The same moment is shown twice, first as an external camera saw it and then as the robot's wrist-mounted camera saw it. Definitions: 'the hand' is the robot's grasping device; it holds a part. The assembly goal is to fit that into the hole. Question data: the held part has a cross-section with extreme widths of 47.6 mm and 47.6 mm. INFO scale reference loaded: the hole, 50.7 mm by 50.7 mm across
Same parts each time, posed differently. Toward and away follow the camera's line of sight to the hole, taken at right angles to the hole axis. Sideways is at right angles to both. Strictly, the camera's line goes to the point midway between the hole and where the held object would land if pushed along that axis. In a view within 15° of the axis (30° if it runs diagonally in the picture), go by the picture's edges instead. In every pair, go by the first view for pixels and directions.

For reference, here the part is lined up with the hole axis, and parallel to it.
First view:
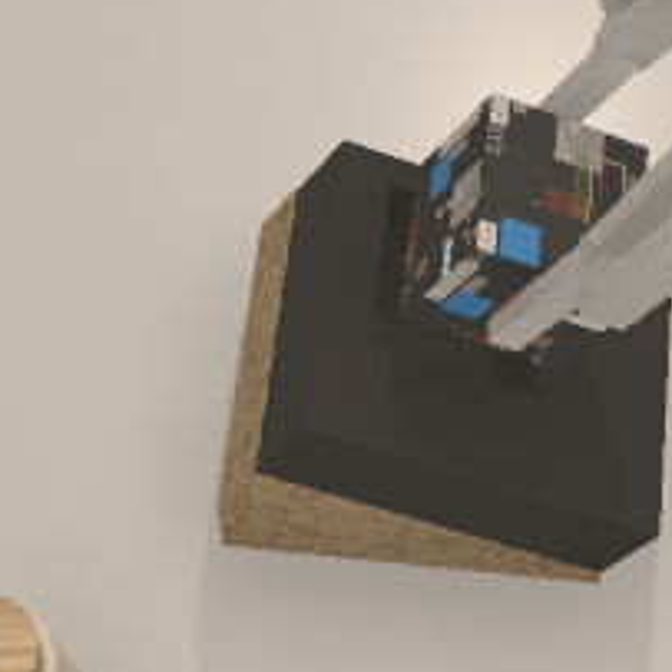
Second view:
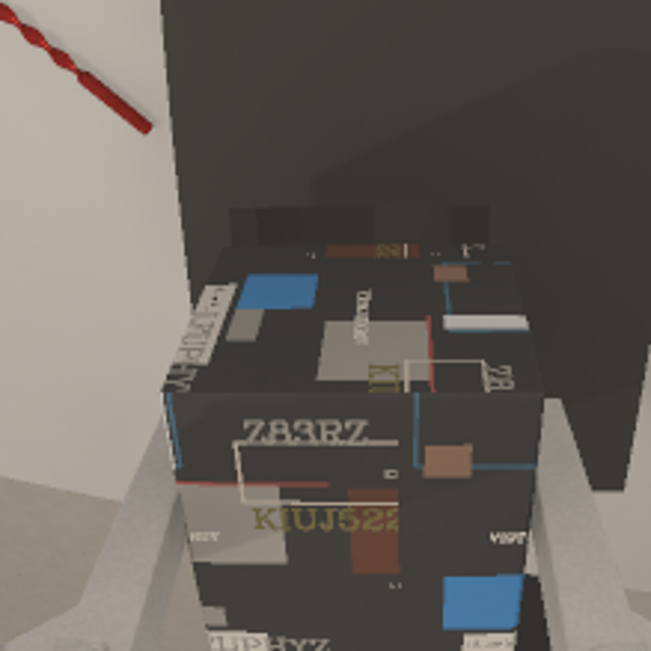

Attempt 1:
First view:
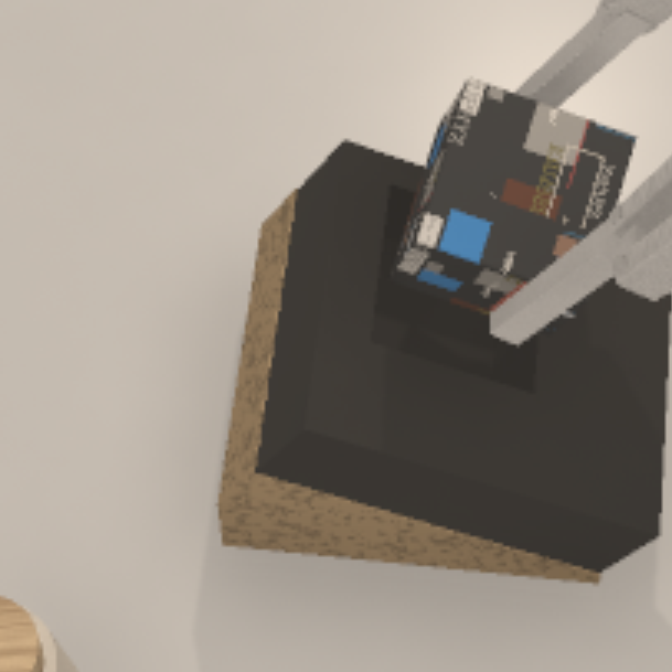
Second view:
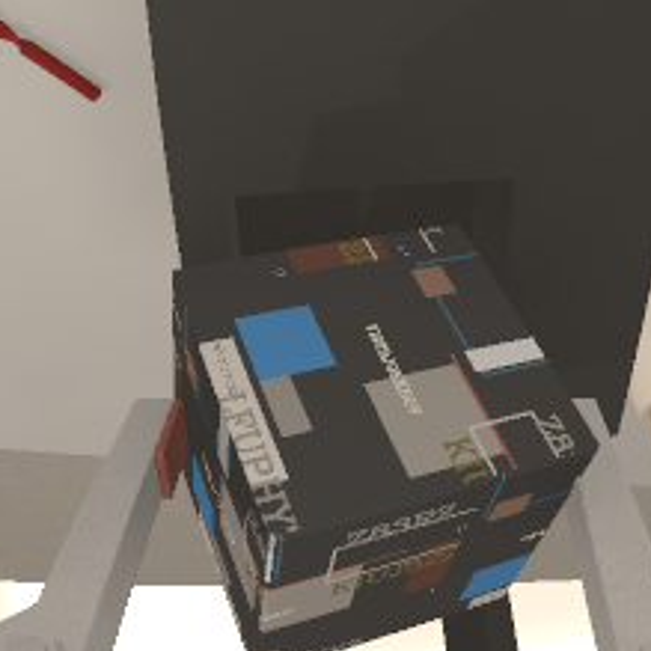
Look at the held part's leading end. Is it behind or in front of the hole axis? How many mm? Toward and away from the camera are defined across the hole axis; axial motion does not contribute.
12 mm behind
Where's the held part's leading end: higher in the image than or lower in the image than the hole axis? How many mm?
6 mm higher
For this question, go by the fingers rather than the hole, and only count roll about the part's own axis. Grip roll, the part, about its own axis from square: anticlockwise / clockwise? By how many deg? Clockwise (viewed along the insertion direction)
12 degrees clockwise
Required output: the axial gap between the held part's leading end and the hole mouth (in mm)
13

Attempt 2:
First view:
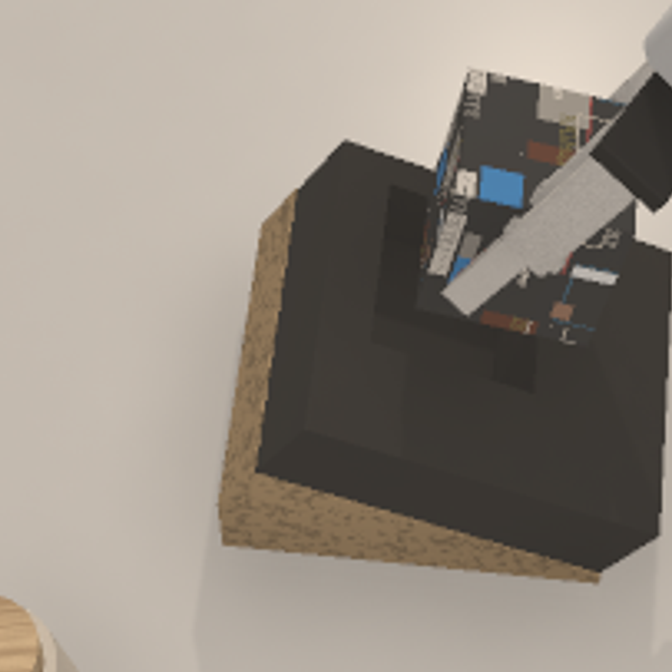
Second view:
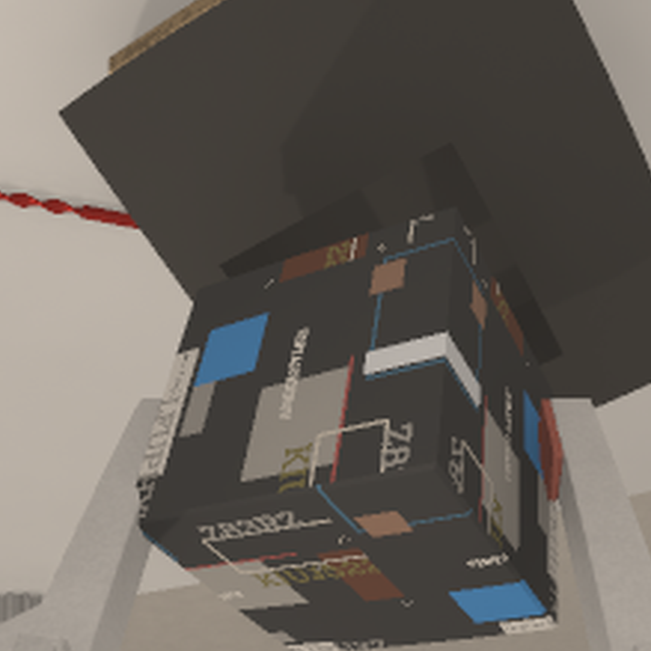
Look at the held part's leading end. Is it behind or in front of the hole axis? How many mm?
3 mm behind
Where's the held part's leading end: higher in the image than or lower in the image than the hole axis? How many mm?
3 mm lower
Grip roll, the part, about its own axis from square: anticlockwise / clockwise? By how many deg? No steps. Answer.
25 degrees anticlockwise
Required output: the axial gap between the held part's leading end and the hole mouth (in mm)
19

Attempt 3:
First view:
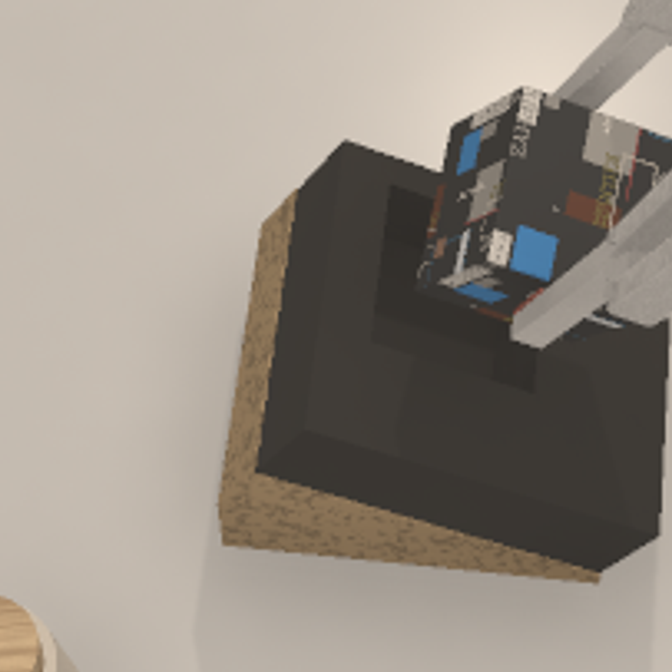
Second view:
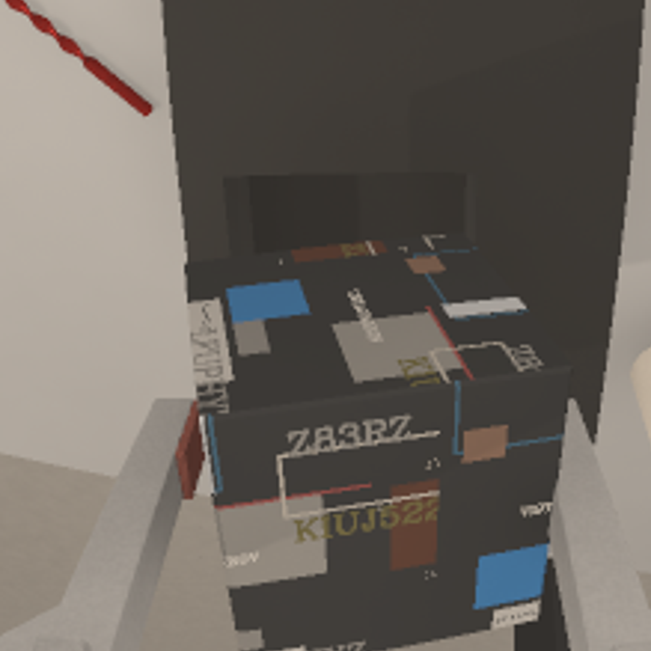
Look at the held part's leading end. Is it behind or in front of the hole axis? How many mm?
1 mm behind
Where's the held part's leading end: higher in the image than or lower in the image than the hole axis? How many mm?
2 mm higher
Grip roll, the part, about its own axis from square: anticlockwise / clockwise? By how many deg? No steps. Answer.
0 degrees
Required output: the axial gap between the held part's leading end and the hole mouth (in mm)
31
